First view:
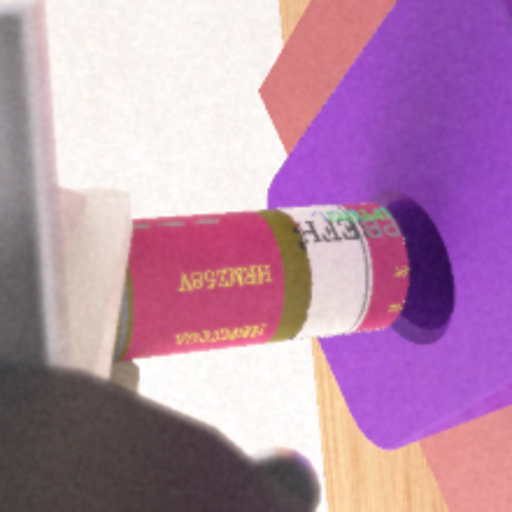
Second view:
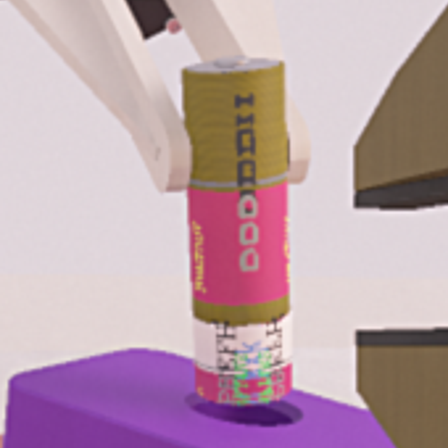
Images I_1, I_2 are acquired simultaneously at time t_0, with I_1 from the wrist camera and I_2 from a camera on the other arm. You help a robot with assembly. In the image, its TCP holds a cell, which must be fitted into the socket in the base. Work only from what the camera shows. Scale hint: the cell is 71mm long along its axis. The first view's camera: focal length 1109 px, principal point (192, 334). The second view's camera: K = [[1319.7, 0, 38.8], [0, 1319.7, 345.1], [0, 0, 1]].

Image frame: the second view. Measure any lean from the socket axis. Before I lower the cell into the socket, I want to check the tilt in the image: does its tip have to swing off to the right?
No
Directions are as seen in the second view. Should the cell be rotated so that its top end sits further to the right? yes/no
yes
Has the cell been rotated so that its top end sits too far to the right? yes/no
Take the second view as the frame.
no
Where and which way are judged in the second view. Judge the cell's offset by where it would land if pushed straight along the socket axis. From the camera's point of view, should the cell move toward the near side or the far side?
Toward the far side.
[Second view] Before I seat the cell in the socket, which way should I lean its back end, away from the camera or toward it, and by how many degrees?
Away from the camera, by 5 degrees.
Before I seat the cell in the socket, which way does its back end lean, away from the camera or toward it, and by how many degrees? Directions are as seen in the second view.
Toward the camera, by 5 degrees.
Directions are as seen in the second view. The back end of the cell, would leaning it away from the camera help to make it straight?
Yes
